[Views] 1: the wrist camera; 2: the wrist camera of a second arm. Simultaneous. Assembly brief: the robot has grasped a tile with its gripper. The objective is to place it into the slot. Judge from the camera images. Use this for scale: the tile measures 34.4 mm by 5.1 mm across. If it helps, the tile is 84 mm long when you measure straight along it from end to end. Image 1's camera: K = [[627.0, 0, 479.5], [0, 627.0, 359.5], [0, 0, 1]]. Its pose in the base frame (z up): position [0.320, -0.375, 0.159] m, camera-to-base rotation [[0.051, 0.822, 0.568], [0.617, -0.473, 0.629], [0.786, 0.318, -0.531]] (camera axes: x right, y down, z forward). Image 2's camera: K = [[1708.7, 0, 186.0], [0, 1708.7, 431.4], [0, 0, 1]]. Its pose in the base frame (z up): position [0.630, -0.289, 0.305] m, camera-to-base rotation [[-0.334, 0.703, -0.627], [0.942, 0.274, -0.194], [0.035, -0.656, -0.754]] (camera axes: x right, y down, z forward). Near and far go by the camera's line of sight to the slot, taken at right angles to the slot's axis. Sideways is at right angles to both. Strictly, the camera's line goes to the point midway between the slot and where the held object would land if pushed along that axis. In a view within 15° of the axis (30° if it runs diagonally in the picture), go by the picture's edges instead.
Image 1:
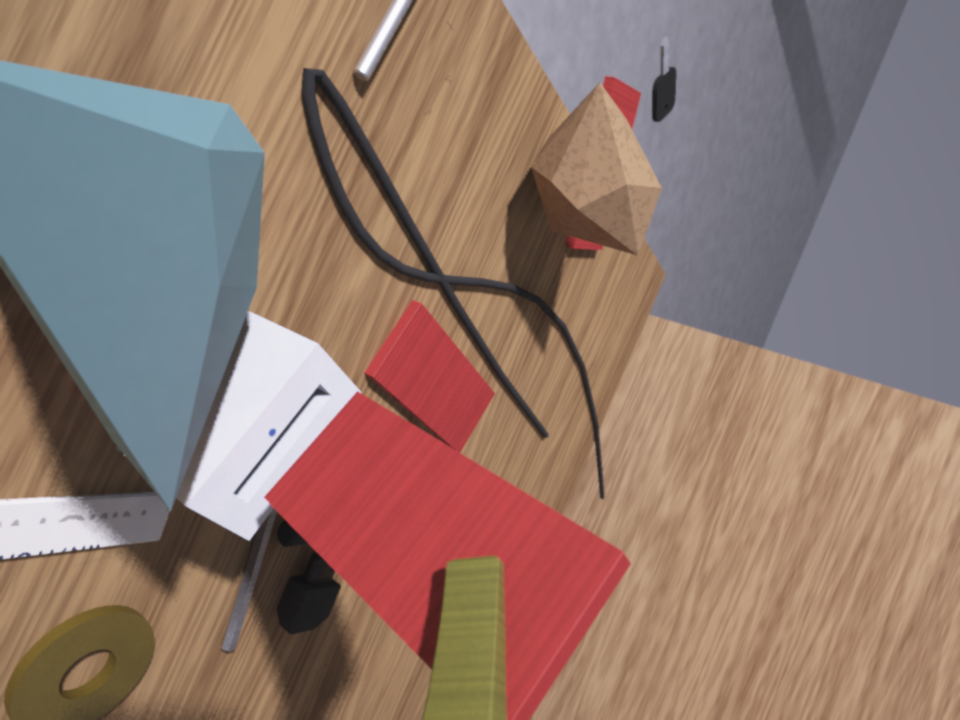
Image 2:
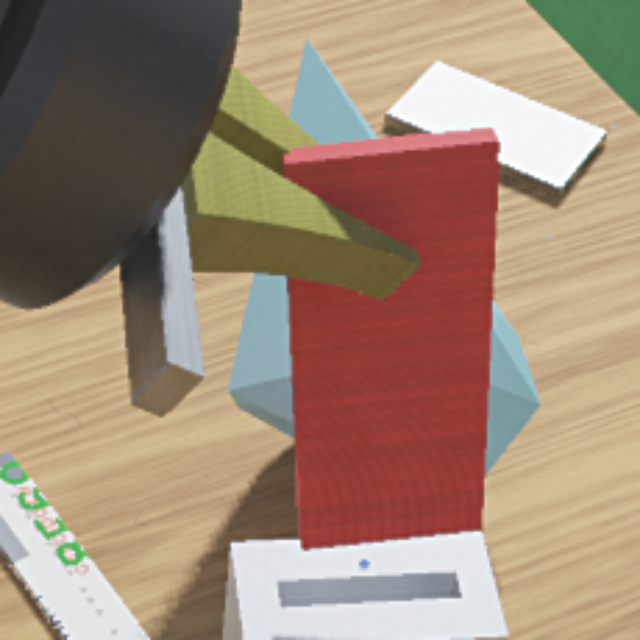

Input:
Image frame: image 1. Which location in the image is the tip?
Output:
(317, 447)
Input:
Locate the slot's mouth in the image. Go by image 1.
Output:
(284, 442)
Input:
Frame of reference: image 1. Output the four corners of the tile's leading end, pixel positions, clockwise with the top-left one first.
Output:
(356, 390), (367, 401), (276, 506), (263, 497)
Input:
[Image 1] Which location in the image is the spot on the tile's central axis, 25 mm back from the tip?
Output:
(371, 489)
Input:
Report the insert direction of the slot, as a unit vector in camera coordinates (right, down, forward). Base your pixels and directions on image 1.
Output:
[-0.79, -0.32, 0.53]
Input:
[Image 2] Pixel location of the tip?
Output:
(389, 532)
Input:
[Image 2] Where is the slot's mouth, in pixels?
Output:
(369, 589)
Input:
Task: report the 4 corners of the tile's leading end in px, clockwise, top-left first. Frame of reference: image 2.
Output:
(298, 533), (476, 514), (482, 531), (301, 551)
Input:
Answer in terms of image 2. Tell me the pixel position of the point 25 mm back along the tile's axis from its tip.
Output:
(389, 431)
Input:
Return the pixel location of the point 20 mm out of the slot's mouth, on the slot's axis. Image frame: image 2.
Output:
(381, 525)
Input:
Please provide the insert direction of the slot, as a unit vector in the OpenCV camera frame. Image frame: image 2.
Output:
[-0.04, 0.66, 0.75]
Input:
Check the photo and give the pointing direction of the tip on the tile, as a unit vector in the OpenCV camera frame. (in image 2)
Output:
[0.07, 0.77, 0.63]
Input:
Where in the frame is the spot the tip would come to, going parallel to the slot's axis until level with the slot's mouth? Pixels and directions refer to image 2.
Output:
(381, 574)
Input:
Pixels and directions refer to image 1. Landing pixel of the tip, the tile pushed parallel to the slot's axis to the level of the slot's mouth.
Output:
(284, 427)
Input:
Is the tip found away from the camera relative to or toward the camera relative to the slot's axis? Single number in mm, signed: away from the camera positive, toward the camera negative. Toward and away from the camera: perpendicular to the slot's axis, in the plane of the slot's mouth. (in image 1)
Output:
-3.0
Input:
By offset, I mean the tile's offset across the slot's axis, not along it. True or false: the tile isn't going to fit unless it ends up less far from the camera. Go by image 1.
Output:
False
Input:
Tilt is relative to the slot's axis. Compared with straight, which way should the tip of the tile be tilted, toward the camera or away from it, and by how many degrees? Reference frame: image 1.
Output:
Toward the camera, 11°
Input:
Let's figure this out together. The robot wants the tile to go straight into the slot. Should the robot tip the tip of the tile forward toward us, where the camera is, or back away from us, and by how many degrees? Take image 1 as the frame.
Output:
Forward toward us, 11 degrees.
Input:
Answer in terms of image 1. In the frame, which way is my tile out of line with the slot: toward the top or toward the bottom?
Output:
top
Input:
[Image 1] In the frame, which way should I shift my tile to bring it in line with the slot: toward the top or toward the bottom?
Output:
bottom
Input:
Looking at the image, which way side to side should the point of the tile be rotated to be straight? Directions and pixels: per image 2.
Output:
Left
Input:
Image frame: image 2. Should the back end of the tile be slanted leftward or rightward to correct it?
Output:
It should be slanted rightward.
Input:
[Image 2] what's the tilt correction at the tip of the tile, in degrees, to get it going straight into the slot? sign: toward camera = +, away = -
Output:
-8°
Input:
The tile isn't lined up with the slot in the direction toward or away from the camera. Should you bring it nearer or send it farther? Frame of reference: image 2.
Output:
Nearer
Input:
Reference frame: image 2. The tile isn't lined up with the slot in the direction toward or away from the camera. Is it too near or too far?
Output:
Too far
